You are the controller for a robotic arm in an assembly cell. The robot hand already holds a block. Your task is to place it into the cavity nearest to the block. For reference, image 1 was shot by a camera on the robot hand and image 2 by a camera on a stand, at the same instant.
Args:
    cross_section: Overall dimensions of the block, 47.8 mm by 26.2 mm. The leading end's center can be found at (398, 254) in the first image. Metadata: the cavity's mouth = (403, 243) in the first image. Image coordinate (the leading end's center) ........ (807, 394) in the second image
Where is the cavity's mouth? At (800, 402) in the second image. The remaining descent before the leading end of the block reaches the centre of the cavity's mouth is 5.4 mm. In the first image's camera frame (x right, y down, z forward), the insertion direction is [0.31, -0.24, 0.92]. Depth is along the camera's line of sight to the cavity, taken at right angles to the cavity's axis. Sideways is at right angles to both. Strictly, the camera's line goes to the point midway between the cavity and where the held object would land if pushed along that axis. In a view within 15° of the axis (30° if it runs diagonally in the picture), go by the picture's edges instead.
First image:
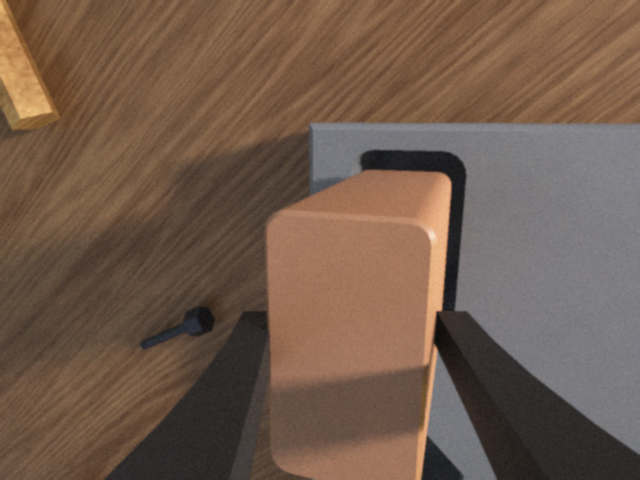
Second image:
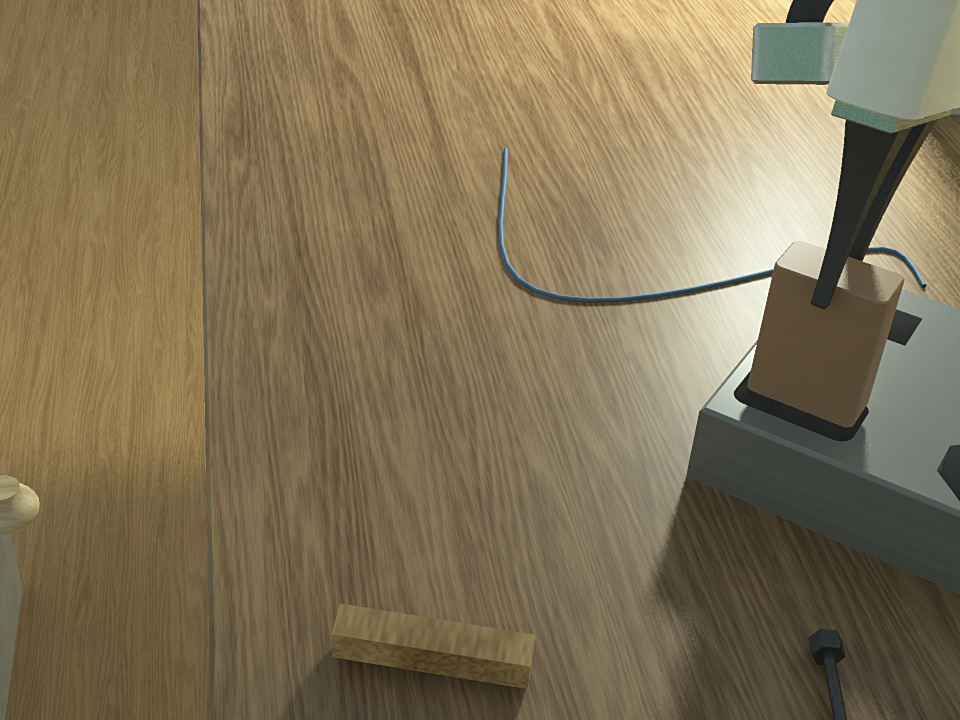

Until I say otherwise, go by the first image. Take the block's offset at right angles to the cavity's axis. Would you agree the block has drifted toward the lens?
No

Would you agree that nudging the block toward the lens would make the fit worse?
No

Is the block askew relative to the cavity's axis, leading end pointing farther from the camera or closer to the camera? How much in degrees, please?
0 degrees

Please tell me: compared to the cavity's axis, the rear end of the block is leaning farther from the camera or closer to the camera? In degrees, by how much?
0 degrees

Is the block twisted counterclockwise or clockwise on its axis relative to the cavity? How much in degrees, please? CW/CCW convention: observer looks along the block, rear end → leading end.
0 degrees

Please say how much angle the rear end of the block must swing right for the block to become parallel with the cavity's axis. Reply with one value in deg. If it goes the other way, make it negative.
0
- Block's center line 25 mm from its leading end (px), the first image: (384, 282)
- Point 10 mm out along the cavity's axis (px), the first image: (398, 252)
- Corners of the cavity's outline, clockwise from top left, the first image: (351, 149), (468, 151), (453, 334), (348, 319)
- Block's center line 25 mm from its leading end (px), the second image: (819, 347)
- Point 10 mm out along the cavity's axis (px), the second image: (805, 383)
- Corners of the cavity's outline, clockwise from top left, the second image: (757, 361), (873, 406), (848, 445), (728, 397)
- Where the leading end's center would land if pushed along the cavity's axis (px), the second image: (804, 404)
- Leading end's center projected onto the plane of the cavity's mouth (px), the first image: (401, 249)
